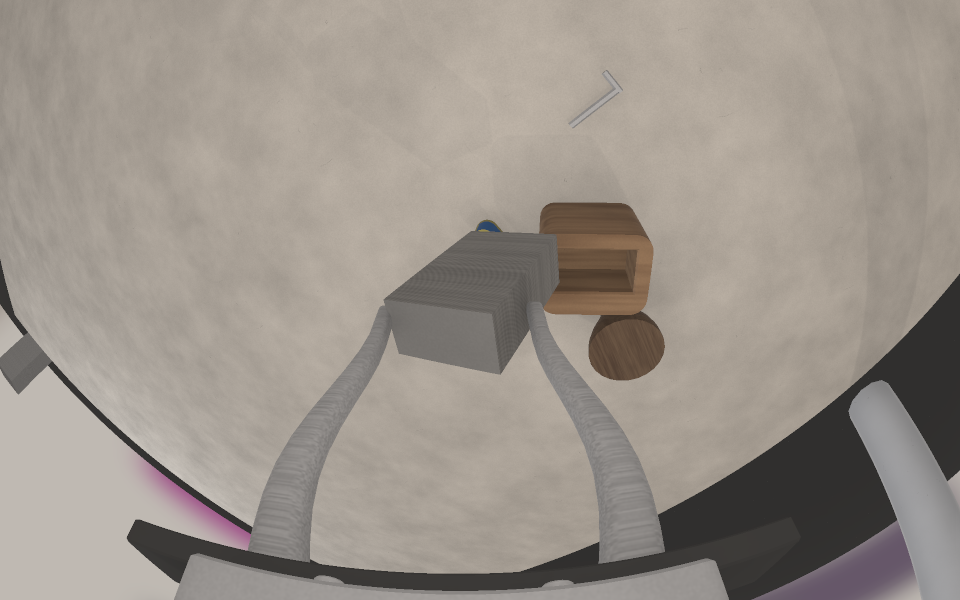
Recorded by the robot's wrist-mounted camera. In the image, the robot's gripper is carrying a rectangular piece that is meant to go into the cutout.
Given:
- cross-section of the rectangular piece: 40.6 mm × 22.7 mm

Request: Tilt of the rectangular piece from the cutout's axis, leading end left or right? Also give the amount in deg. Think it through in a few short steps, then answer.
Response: Leading end at [514, 256]
50 mm back along its center line: [462, 312]
If it were straight, that would be at [503, 318]
The difference has a component of 41.5 px left
At about 2.83 px/mm, that's 41.5 / 2.83 = 14.7 mm
Its tail end leans asin(14.7 / 50) = 17° that way, so its leading end points right
=> 17° right
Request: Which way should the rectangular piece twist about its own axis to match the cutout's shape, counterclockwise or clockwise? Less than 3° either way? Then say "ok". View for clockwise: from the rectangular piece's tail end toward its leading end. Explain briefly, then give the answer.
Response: Across its leading end, its midline runs from [474, 253] to [558, 259]
Matched to the cutout, that would run from [474, 250] to [558, 261]
So it's rolled about 4° counterclockwise
=> clockwise
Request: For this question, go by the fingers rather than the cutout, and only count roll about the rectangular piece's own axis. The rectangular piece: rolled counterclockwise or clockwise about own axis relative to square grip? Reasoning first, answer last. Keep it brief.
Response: Across its leading end, its midline runs from [474, 253] to [558, 259]
Square in the fingers, that would run from [474, 248] to [558, 264]
So it's rolled about 7° counterclockwise
=> counterclockwise
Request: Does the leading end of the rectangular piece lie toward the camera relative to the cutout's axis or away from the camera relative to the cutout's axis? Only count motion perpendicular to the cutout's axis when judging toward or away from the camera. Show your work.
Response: Leading end at [514, 256], cutout at [594, 272]
Gap along the axis ≈ 9.8 mm
Pushed straight in, it lands at [516, 247]
Its miss has a component of 26.8 px toward the camera
Scale that way ≈ 1.9 px/mm
Offset = 26.8 / 1.9 = 14.1 mm
=> toward
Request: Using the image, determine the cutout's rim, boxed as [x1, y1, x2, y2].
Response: [552, 250, 637, 293]
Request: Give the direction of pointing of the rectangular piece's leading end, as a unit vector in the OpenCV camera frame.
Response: [0.44, -0.48, 0.76]
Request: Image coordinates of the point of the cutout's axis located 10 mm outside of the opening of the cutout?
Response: [596, 282]
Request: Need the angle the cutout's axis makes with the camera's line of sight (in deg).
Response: 28
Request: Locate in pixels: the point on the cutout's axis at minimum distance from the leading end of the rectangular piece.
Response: [596, 281]
